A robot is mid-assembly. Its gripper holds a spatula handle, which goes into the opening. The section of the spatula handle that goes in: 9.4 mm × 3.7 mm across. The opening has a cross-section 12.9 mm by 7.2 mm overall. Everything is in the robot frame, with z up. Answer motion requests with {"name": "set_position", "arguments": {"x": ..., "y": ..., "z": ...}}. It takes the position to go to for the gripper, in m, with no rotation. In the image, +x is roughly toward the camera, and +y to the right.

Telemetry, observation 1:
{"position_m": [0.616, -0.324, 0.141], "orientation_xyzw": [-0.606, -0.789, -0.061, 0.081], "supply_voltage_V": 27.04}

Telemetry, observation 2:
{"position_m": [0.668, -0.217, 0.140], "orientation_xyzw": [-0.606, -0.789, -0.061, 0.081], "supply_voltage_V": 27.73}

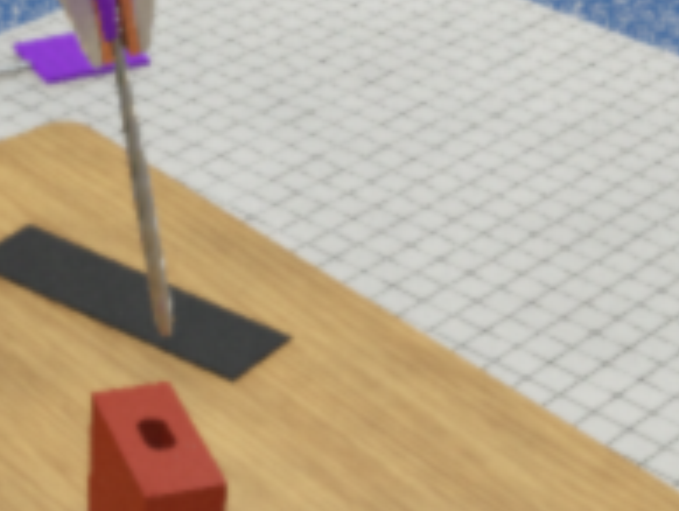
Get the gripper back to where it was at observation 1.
{"name": "set_position", "arguments": {"x": 0.616, "y": -0.324, "z": 0.141}}

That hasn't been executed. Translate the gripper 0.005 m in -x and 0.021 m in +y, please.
{"name": "set_position", "arguments": {"x": 0.663, "y": -0.196, "z": 0.140}}
